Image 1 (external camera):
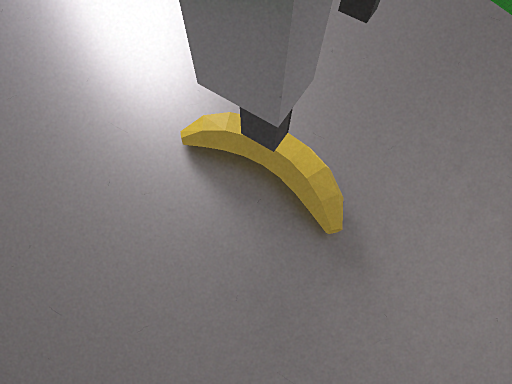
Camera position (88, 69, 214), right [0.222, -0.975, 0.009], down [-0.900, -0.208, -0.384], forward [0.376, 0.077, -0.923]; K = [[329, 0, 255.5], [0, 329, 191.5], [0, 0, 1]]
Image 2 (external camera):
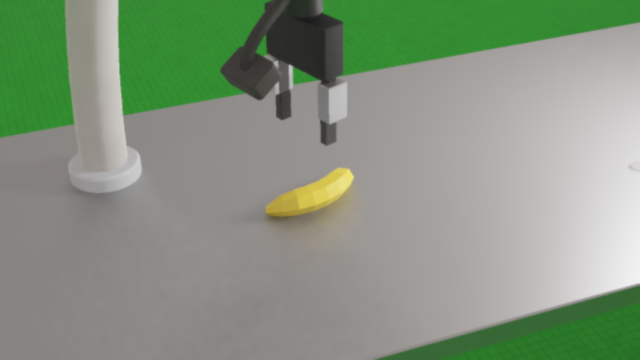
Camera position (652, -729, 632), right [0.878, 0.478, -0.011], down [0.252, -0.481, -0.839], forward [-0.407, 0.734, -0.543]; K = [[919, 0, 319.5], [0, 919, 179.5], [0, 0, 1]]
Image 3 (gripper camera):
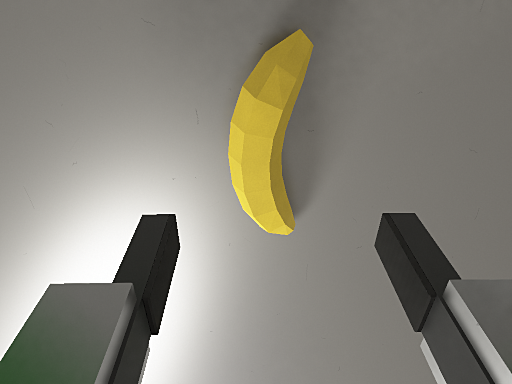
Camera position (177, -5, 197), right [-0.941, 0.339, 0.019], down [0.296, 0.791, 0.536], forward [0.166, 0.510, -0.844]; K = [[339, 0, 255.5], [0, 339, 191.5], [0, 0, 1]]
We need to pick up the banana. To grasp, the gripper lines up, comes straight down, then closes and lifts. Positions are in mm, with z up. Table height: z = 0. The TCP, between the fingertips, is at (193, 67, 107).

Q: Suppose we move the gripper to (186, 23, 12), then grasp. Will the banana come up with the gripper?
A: No
